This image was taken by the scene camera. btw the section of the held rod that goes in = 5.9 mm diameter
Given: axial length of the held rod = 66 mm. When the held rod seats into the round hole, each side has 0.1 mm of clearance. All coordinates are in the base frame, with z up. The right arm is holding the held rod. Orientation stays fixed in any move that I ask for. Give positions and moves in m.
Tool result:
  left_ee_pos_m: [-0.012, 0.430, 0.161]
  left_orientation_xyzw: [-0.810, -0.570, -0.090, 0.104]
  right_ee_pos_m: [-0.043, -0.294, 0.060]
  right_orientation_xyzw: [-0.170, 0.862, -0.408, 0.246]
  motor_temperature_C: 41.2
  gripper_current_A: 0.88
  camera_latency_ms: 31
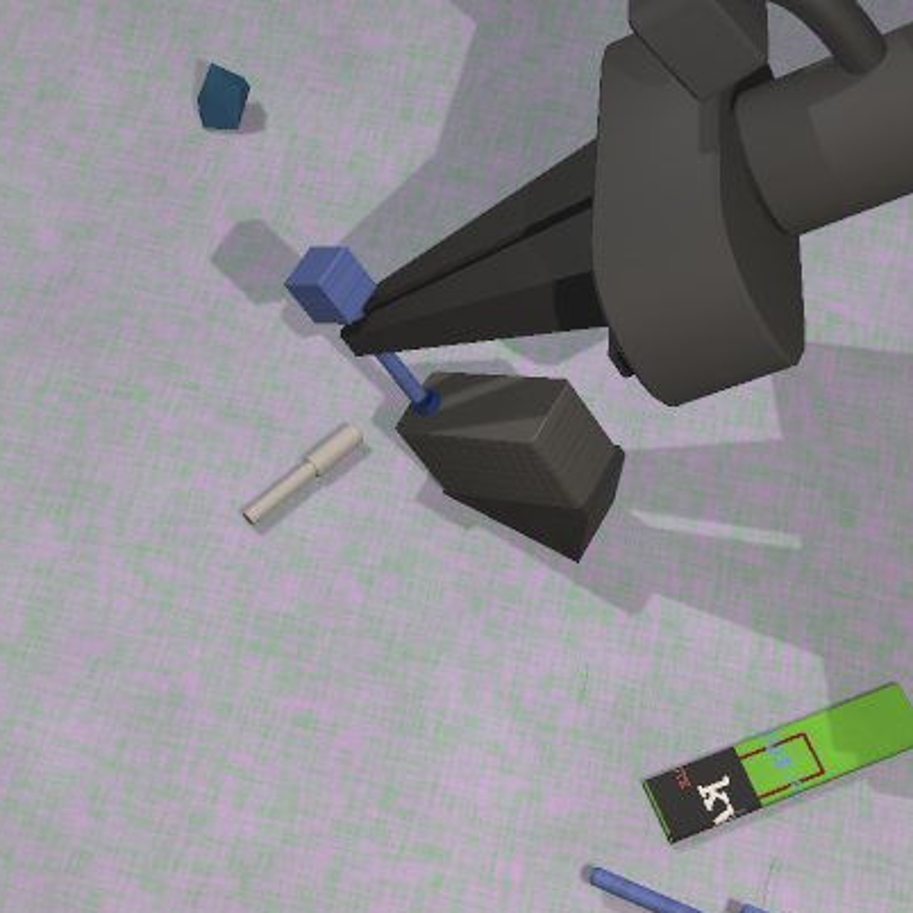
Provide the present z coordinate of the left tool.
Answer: 0.161 m
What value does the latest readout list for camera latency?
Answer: 31 ms
